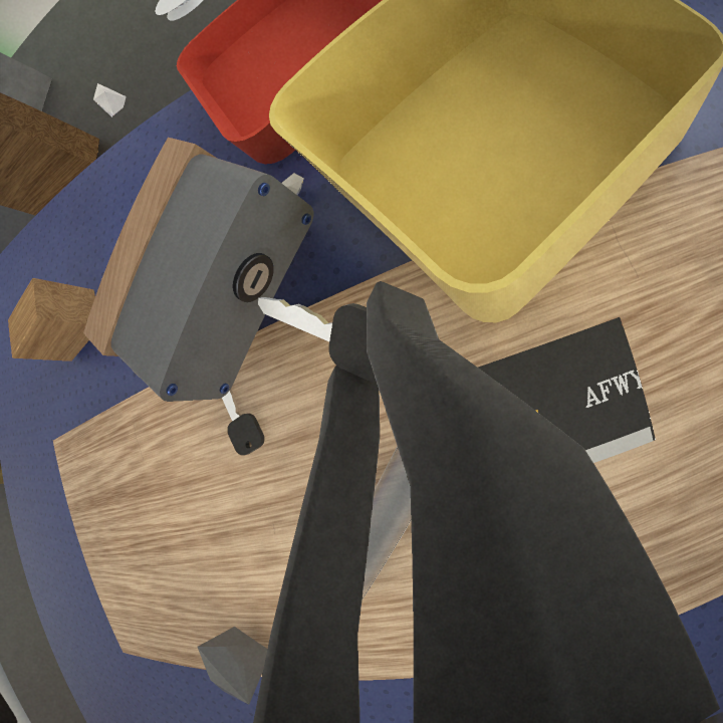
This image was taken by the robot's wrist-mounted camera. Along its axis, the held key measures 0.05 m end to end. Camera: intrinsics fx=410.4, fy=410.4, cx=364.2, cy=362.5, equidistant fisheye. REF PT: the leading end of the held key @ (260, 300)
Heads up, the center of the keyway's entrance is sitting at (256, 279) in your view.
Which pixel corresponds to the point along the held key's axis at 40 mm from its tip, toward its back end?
(361, 342)
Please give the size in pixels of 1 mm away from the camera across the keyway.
1.6
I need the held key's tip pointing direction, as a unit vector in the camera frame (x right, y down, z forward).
[-0.84, -0.37, 0.41]
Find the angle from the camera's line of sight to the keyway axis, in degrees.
52.2 deg
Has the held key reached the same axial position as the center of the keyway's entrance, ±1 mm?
no
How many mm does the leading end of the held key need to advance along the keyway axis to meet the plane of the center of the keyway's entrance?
14 mm
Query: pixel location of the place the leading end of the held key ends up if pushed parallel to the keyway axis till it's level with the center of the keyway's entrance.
(232, 284)
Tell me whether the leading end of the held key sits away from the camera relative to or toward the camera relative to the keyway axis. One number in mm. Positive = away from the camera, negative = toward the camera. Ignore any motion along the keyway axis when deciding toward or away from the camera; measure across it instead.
-10
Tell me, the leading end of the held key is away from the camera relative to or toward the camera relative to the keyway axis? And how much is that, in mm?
toward, 10 mm
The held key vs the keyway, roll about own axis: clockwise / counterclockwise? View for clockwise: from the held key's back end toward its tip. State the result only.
counterclockwise
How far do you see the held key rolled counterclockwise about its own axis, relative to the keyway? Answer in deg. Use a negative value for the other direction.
22.3
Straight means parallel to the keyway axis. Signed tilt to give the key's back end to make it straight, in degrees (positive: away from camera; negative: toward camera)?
+5.1°
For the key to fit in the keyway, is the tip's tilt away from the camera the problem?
Yes
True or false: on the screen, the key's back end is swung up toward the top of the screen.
True
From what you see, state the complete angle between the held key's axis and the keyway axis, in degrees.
8.2 deg
